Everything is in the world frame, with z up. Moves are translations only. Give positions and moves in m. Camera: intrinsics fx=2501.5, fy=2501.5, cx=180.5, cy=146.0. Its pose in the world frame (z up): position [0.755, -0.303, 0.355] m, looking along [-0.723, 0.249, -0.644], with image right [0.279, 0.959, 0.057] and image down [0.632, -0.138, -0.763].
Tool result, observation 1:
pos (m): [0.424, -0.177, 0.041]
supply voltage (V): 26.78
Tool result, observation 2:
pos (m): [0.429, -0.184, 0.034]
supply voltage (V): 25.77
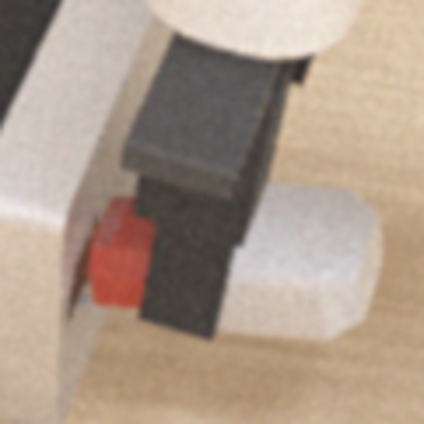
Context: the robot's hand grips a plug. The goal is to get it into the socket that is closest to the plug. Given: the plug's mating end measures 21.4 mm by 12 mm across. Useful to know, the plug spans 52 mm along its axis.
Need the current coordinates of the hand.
[0.429, -0.184, 0.034]
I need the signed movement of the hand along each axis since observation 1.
[0.005, -0.007, -0.007]
